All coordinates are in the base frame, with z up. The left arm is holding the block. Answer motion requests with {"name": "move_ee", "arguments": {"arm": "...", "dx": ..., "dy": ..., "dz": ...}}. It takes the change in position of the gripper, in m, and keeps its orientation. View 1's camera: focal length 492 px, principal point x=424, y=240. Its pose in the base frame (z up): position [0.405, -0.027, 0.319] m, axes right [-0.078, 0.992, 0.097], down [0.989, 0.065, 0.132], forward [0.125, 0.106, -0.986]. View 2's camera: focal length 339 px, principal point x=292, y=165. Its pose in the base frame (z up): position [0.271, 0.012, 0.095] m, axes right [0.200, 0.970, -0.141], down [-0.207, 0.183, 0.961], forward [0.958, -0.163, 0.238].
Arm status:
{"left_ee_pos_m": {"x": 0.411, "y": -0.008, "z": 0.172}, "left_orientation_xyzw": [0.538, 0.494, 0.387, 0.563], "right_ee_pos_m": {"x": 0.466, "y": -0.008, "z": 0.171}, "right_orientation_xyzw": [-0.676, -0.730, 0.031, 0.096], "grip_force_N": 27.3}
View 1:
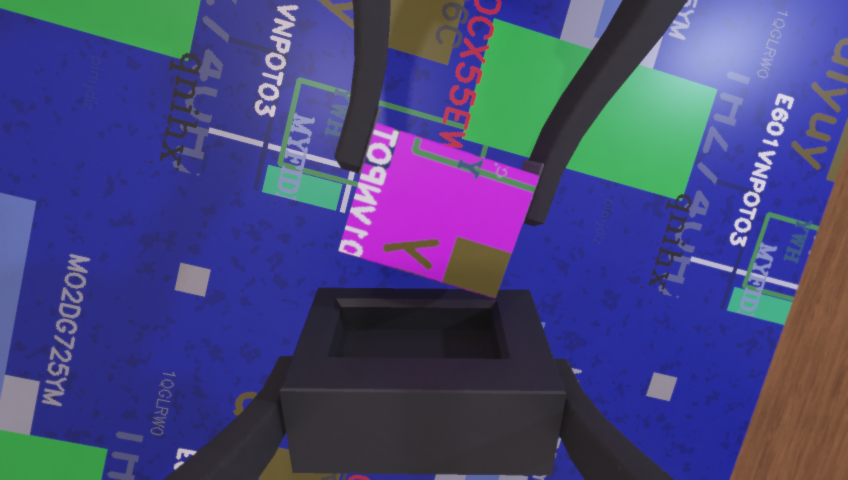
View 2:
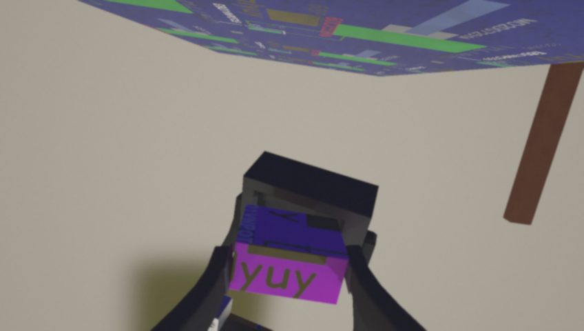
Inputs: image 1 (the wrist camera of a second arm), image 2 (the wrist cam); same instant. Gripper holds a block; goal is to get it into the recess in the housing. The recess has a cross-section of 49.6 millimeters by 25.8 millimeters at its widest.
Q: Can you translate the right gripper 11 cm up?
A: {"name": "move_ee", "arguments": {"arm": "right", "dx": 0.000, "dy": 0.000, "dz": 0.110}}
